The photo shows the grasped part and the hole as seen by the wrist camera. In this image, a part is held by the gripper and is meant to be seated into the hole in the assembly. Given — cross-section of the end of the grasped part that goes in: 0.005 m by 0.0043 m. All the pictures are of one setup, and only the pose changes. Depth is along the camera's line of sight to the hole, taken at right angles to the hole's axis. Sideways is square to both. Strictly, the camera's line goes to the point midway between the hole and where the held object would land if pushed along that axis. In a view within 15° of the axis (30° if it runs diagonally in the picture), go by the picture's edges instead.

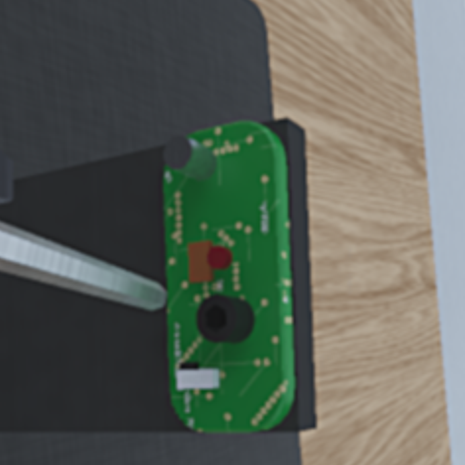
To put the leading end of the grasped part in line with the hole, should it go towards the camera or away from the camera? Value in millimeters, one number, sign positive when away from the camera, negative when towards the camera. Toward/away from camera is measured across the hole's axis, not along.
-5
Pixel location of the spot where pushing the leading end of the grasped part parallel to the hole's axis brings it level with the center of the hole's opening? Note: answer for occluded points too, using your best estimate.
(196, 302)
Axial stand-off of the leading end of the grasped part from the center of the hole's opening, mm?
13 mm

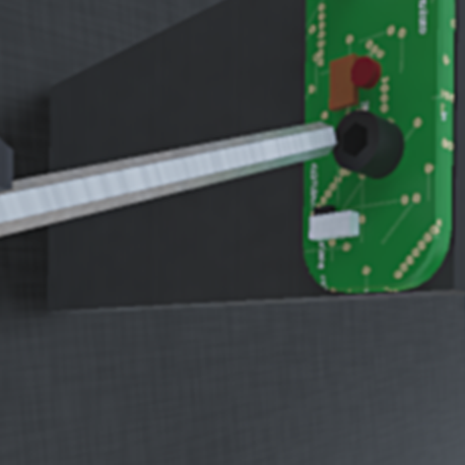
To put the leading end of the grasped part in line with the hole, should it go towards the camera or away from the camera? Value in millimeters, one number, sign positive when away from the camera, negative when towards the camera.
-2
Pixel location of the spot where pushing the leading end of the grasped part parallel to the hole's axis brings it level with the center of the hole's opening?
(341, 144)
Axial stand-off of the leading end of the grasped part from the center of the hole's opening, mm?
4 mm

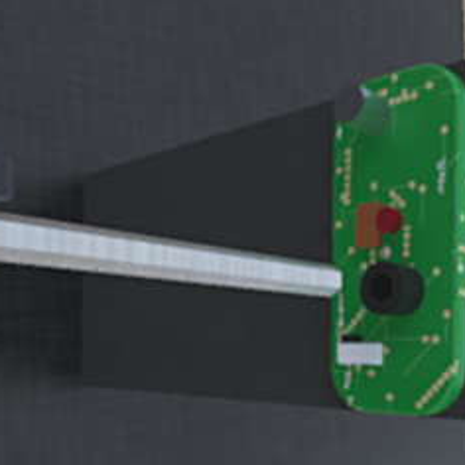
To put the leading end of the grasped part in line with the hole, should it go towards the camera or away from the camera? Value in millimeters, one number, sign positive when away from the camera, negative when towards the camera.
0
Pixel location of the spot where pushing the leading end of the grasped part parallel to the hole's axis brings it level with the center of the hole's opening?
(380, 287)
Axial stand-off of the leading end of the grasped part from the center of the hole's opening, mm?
14 mm

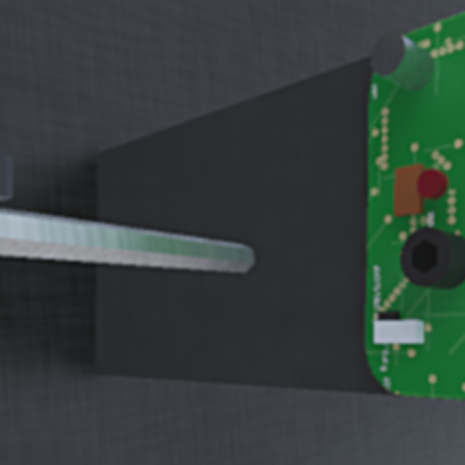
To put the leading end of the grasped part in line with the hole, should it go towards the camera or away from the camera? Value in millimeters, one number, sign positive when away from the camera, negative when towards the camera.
-30
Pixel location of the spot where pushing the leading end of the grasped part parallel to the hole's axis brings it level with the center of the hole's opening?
(291, 265)
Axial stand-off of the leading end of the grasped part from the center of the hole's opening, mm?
12 mm

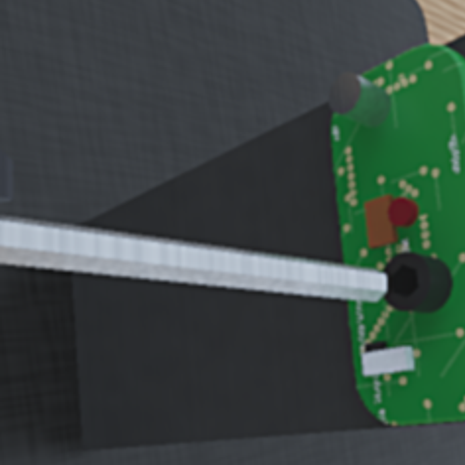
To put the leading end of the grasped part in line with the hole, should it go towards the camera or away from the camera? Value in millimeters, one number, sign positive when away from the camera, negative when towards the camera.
1
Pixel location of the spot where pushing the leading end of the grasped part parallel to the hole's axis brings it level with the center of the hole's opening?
(406, 289)
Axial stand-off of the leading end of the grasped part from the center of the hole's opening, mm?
8 mm

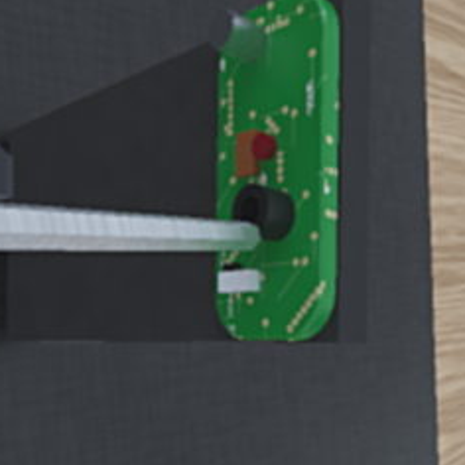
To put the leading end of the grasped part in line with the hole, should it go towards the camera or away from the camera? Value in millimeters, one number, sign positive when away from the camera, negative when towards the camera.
3
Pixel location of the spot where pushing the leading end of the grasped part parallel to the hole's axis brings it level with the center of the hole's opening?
(255, 237)
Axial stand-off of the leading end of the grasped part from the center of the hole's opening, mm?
1 mm

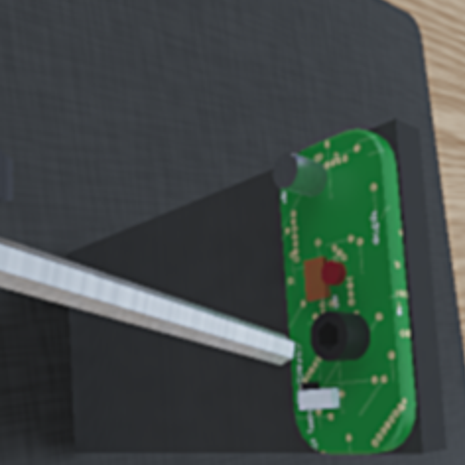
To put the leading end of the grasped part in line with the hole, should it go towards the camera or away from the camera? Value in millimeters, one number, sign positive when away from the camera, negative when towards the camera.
4
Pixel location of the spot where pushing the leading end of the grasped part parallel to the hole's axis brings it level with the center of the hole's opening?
(342, 350)
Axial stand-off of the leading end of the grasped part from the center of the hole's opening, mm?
15 mm

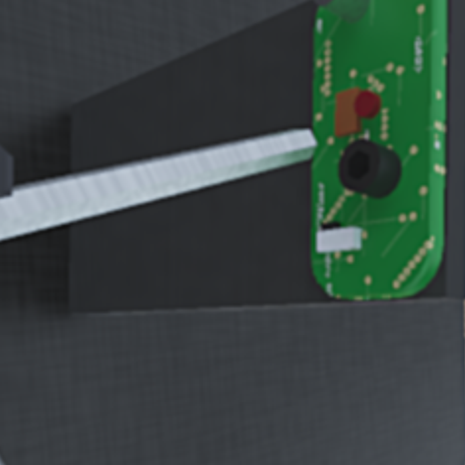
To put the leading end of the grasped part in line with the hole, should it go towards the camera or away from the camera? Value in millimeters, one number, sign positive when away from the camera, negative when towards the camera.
1
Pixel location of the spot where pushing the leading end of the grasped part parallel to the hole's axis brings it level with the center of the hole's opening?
(364, 164)
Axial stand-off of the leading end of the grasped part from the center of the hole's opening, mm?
16 mm
